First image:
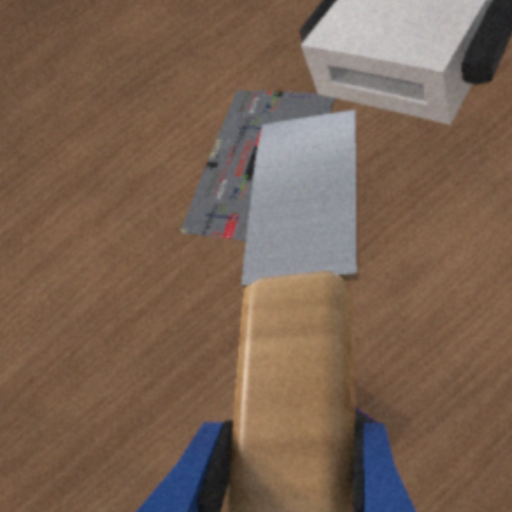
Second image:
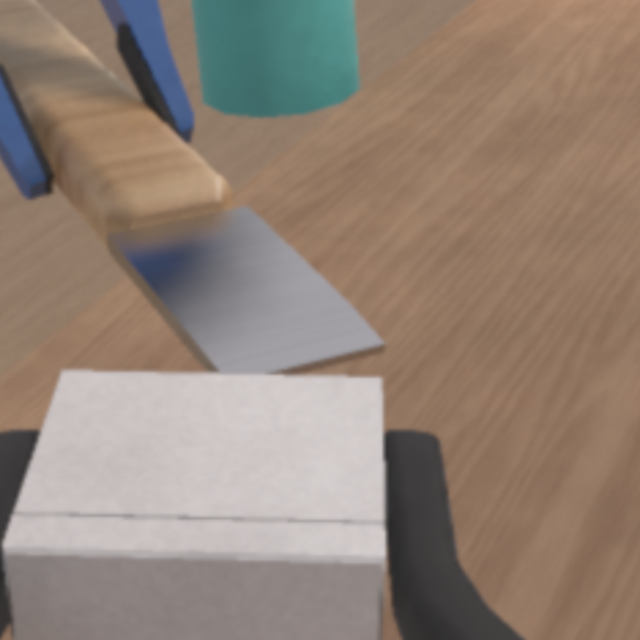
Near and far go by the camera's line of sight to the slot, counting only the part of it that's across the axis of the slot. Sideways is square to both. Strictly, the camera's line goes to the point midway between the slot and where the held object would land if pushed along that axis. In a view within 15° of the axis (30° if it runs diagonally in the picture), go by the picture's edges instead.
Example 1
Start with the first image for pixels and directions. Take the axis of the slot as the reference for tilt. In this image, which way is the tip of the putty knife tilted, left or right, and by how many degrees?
Left, 22 degrees
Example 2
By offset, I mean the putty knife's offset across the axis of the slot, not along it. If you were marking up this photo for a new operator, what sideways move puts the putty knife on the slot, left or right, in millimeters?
Right, 6 mm
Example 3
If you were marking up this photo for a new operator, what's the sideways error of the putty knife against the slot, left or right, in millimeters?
Left, 6 mm
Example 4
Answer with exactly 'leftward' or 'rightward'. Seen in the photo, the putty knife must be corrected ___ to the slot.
rightward
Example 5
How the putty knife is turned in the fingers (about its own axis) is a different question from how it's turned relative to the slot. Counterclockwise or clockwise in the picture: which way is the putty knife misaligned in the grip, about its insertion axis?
counterclockwise
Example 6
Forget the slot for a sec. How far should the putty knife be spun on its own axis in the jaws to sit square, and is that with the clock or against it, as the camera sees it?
10 degrees with the clock
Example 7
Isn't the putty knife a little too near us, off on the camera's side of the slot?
No
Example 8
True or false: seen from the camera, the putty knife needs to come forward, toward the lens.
True
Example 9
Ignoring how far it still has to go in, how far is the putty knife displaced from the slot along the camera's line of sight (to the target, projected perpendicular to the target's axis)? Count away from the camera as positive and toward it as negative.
+4 mm
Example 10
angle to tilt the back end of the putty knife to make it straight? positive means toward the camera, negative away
-18°
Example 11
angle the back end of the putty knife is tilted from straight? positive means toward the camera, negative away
+18°
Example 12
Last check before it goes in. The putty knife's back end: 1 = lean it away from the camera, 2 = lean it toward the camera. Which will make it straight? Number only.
1
